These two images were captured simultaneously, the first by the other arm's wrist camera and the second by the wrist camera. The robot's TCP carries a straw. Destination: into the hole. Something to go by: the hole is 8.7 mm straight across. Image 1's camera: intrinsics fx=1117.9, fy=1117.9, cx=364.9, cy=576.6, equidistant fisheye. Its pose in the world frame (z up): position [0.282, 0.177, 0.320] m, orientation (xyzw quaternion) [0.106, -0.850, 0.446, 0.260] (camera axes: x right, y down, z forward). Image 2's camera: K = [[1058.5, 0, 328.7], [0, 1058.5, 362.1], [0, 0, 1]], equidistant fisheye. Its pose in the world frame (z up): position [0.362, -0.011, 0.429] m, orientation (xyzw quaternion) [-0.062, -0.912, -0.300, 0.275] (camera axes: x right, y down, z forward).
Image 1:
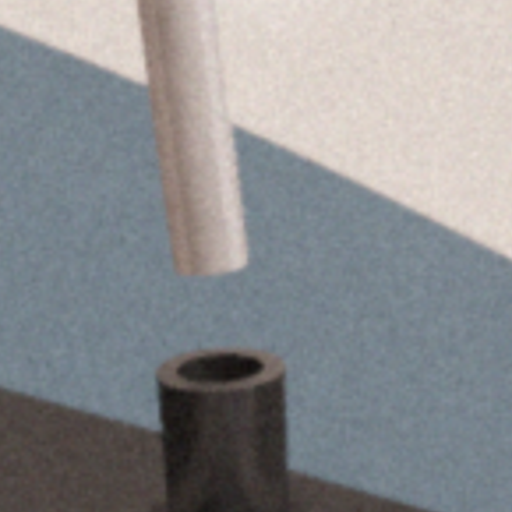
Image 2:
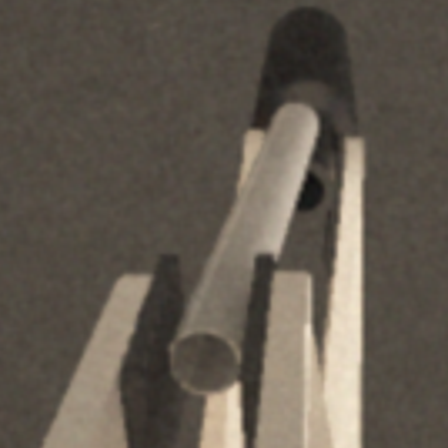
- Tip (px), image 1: (211, 266)
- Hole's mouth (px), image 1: (220, 368)
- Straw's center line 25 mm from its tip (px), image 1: (180, 37)
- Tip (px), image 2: (295, 124)
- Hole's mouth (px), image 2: (302, 191)
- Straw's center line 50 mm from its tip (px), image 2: (254, 229)
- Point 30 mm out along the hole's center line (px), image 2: (299, 258)
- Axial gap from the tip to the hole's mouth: 6.4 mm
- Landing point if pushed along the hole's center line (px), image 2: (296, 114)
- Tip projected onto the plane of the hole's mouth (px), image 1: (214, 322)
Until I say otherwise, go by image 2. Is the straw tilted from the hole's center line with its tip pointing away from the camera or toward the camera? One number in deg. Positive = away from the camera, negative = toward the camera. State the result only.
1.0
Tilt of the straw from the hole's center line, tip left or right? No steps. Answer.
Right
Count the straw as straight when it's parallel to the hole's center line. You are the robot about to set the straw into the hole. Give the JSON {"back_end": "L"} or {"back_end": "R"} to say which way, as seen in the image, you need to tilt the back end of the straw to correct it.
{"back_end": "R"}
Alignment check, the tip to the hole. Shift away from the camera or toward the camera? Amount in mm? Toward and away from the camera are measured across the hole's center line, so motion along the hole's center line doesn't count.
Away, 15.2 mm
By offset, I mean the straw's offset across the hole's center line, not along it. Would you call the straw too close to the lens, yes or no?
Yes
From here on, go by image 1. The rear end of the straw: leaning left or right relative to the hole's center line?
Left
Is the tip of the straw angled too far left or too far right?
Too far right
